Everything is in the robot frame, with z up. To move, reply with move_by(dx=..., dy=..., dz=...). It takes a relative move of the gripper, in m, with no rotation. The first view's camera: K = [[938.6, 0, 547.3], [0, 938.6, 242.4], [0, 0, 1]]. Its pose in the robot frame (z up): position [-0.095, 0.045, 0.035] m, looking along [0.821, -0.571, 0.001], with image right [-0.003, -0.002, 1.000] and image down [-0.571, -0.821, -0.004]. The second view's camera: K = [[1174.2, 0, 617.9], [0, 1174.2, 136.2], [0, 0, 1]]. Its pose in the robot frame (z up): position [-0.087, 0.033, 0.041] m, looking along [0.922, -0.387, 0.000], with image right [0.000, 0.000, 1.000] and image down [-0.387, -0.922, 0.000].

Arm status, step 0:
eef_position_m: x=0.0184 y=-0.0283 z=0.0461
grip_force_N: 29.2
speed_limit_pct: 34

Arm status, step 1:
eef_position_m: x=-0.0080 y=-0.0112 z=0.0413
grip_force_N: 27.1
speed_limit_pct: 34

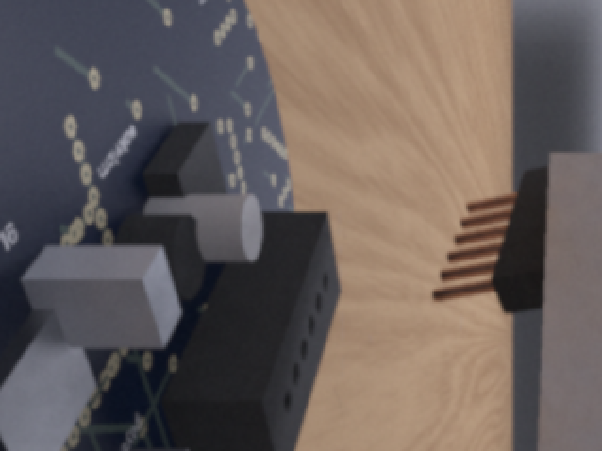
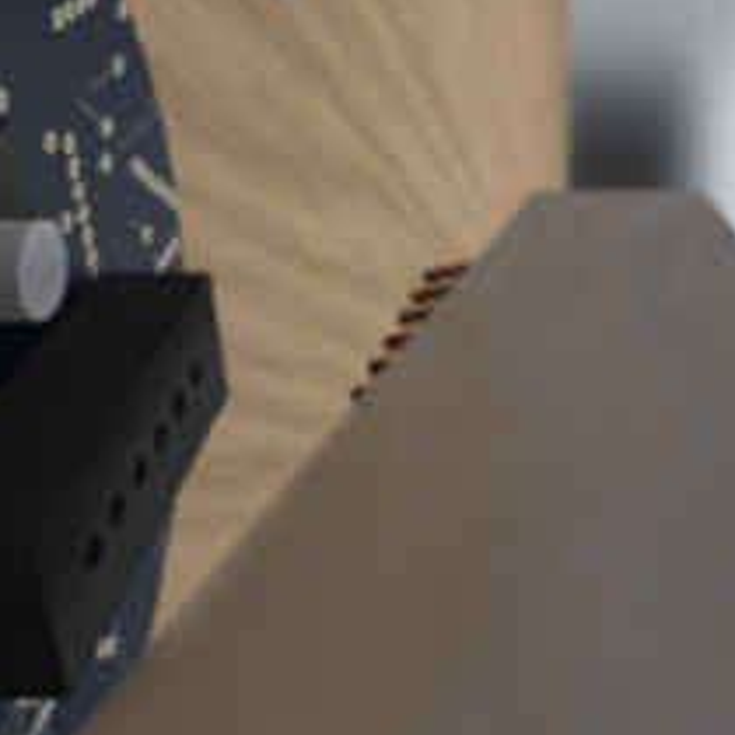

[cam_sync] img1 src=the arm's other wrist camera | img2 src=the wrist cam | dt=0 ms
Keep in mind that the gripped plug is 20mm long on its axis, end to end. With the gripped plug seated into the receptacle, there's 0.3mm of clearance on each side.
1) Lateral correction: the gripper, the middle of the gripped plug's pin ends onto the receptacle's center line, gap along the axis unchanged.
move_by(dx=-0.0161, dy=0.0010, dz=0.0000)
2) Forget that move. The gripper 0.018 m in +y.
move_by(dx=0.0000, dy=0.0180, dz=0.0000)
